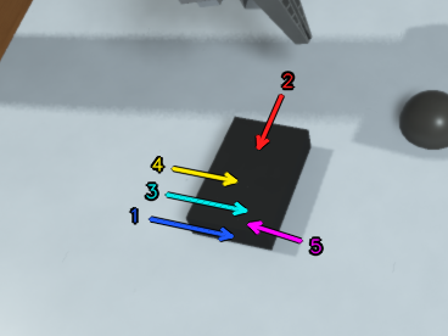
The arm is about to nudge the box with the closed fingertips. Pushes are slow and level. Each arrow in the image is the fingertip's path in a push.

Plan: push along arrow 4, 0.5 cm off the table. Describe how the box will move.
It slides along with almost no turn.

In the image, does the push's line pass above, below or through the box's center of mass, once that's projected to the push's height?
Through it

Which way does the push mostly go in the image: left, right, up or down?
right

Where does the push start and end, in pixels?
From (173, 168) to (235, 180)
